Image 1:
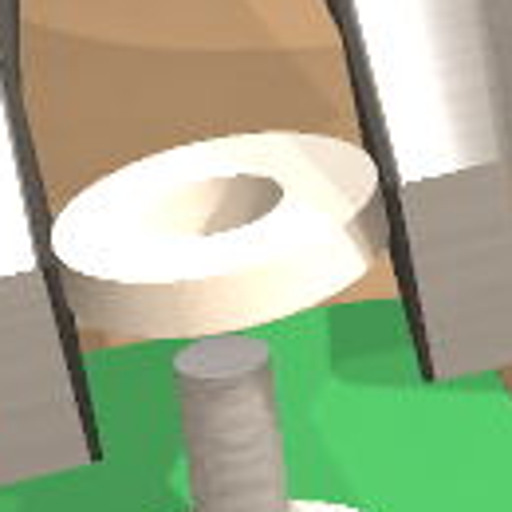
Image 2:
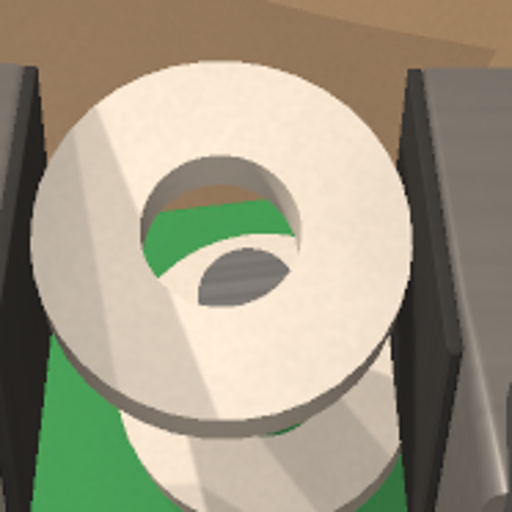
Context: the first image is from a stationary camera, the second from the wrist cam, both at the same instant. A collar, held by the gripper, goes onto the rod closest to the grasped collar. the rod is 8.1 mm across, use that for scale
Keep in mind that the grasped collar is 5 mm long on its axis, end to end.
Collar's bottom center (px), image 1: [228, 263]
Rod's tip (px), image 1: [222, 356]
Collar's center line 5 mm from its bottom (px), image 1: [216, 210]
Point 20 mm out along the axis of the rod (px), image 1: [195, 141]
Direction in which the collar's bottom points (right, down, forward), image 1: [0.15, 0.91, 0.39]
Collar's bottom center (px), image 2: [220, 256]
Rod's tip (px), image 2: [247, 295]
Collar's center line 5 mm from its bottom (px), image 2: [220, 231]
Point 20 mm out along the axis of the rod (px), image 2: [226, 196]
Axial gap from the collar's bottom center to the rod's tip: 8.5 mm
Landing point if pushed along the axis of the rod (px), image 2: [229, 294]
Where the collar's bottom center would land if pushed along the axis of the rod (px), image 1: [239, 354]
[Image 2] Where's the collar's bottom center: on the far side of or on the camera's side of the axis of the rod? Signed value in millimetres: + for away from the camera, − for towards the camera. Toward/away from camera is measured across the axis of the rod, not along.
0.4
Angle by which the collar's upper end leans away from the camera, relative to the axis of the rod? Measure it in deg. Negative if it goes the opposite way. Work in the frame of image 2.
-2
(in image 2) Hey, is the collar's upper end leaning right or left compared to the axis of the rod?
Right
